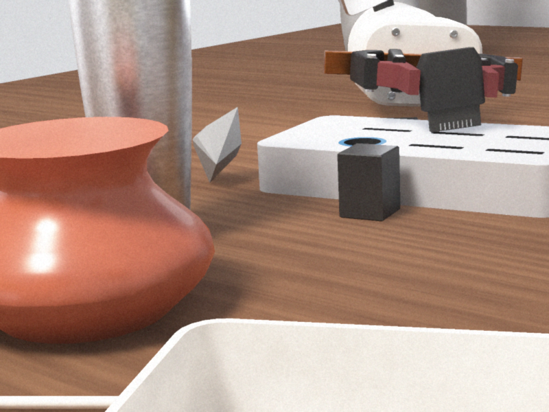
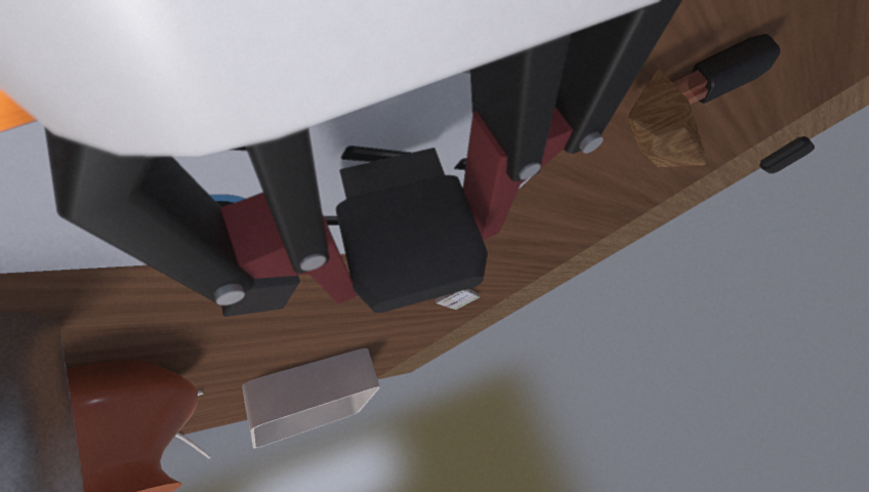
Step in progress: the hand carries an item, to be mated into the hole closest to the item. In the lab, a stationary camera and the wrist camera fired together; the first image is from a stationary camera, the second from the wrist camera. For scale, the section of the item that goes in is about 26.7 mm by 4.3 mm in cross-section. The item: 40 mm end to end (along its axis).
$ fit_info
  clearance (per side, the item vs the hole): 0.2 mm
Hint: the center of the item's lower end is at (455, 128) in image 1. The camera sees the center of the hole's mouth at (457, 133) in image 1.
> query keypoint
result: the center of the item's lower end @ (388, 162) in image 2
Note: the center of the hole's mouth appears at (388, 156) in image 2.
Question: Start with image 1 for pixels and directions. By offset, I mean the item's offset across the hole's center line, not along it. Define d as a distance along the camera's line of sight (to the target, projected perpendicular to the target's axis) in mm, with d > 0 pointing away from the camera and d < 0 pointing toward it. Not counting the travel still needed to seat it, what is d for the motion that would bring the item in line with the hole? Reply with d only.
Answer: -1
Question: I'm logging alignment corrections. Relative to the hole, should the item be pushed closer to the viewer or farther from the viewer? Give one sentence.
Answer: It should be pushed closer to the viewer.
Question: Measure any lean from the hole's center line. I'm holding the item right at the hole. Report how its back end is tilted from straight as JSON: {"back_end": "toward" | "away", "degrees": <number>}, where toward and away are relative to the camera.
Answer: {"back_end": "away", "degrees": 2}
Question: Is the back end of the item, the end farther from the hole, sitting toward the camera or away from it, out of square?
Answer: Away from it
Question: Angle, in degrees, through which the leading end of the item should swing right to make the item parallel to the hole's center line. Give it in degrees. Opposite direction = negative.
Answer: -5
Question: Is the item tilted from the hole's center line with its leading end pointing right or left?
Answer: Right
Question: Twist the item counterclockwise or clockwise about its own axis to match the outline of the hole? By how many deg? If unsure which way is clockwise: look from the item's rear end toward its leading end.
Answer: Clockwise, 33°
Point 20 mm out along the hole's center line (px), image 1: (457, 95)
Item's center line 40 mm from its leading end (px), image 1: (447, 51)
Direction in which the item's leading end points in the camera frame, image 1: [0.13, 0.97, 0.22]
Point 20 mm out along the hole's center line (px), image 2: (412, 215)
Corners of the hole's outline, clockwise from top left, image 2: (348, 146), (431, 155), (423, 165), (341, 158)
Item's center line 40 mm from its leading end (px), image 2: (428, 293)
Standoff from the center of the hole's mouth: 3 mm
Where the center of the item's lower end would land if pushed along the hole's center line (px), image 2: (385, 154)
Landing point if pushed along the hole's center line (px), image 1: (455, 133)
